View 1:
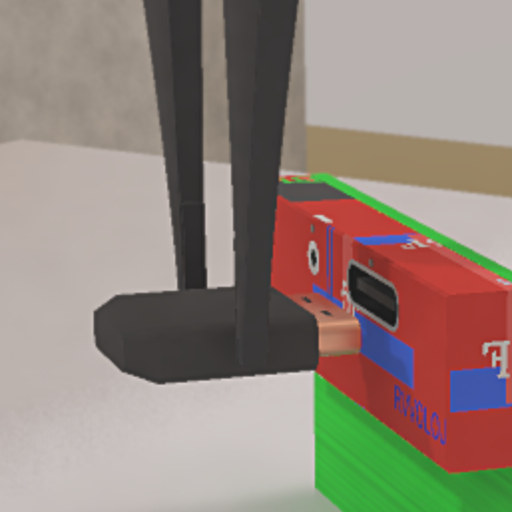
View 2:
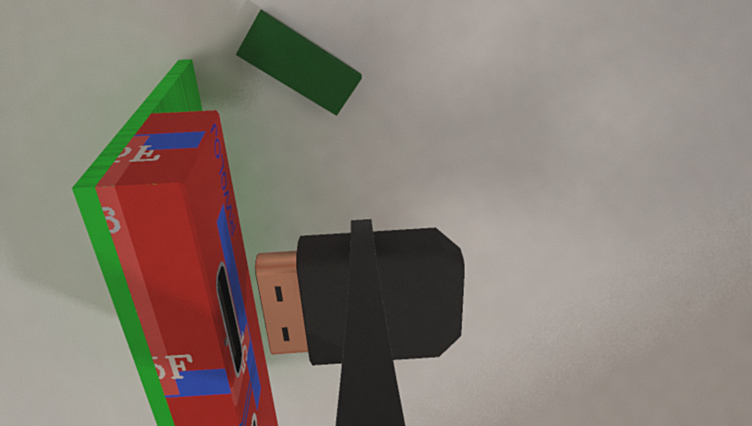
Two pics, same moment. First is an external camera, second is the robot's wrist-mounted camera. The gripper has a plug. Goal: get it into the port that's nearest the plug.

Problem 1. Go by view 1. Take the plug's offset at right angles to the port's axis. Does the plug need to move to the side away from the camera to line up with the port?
No
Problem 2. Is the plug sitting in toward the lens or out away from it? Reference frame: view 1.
out
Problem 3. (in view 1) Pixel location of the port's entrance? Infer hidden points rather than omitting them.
(372, 294)
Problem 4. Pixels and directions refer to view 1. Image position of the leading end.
(337, 322)
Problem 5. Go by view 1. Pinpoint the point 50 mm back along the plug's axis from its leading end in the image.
(111, 340)
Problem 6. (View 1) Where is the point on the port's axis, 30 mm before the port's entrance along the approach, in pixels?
(239, 304)
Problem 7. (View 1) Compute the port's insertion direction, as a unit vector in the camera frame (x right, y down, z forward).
[0.90, -0.12, 0.41]
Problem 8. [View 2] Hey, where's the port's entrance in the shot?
(230, 321)
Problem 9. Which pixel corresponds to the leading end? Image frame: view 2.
(264, 305)
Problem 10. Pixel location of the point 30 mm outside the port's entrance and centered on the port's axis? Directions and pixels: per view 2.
(350, 314)
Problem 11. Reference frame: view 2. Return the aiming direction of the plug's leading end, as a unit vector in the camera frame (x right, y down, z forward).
[-1.00, 0.06, -0.02]
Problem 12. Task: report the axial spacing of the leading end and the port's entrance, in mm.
7.9 mm
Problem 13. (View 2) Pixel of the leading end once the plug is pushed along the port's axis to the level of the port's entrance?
(234, 307)
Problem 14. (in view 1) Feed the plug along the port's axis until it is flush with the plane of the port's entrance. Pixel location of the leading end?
(372, 319)
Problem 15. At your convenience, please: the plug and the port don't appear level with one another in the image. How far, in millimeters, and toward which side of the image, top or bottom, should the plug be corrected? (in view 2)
Toward the bottom, 3.4 mm
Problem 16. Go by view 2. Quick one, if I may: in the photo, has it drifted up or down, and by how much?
Up, 3.4 mm
